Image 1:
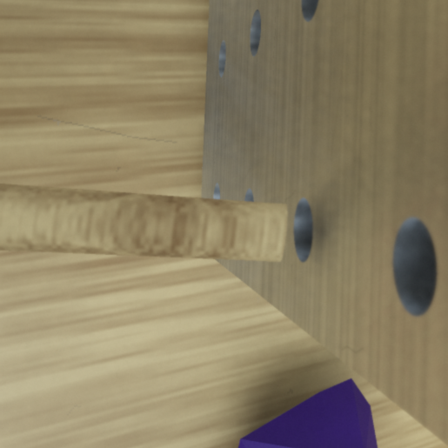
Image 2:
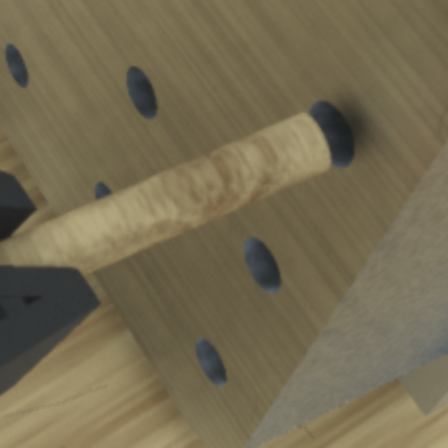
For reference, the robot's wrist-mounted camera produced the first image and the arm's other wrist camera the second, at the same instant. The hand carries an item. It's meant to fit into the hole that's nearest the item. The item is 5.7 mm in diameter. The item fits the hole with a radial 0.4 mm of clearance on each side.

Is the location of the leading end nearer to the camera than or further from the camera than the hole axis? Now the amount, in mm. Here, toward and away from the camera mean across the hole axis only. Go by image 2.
0 mm
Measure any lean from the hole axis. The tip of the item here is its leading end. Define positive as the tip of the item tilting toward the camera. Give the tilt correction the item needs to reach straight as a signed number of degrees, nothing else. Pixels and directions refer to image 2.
-10
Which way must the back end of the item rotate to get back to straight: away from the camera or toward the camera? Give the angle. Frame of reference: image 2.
Toward the camera, 10°
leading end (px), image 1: (282, 232)
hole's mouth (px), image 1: (302, 229)
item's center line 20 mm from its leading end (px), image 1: (50, 219)
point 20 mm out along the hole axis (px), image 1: (72, 237)
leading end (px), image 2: (313, 142)
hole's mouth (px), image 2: (331, 134)
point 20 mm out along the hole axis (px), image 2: (141, 216)
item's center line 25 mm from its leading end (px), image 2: (59, 251)
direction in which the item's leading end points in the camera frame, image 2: [0.92, -0.39, 0.06]
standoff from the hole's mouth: 2 mm
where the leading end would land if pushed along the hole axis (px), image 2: (333, 133)
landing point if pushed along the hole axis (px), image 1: (303, 231)
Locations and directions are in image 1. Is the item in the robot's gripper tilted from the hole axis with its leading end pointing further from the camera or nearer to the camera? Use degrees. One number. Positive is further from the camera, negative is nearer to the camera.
-9
